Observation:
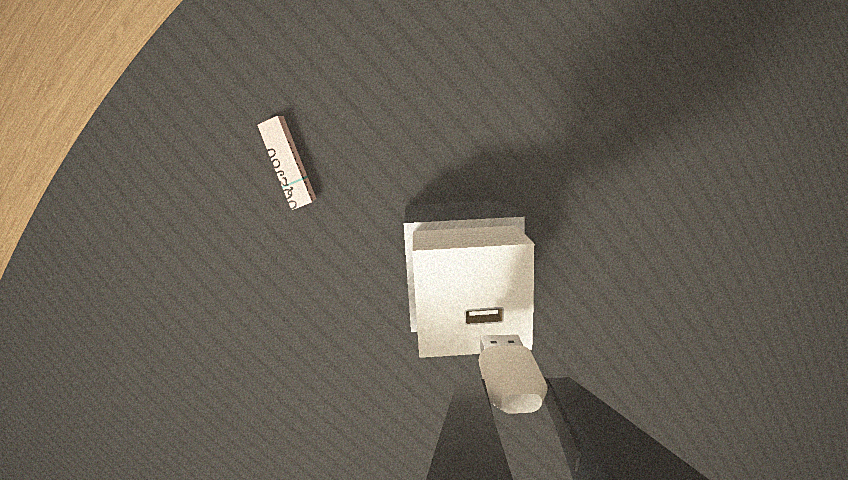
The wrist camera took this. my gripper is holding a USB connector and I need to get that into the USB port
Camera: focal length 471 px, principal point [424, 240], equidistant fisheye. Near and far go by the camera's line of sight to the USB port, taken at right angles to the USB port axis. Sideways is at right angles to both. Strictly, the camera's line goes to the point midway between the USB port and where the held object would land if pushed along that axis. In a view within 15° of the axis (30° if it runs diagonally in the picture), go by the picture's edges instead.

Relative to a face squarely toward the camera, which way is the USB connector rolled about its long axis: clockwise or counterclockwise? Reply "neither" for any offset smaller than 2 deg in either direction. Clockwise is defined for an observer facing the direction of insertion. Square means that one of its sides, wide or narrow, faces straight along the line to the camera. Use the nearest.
Clockwise

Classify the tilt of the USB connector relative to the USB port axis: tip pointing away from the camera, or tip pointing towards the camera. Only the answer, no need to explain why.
Away

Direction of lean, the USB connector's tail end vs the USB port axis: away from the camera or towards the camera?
Towards

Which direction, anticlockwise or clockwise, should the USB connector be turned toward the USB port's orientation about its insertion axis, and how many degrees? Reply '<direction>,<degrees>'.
anticlockwise,3

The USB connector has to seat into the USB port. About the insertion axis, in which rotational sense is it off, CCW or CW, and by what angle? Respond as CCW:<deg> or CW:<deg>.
CW:3

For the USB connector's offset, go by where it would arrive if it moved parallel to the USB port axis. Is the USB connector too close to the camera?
No.

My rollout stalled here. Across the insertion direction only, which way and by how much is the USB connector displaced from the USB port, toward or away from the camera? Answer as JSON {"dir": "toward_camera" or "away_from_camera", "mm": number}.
{"dir": "away_from_camera", "mm": 3.6}

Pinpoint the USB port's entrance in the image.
[484, 316]

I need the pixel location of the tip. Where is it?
[499, 341]

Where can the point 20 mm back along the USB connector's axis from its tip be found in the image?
[509, 370]

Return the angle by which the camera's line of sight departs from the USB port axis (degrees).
24 deg

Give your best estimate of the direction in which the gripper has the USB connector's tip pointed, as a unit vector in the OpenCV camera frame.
[0.00, -0.21, 0.98]

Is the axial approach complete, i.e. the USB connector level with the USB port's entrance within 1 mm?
No

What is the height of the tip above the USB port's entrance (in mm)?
14.0 mm
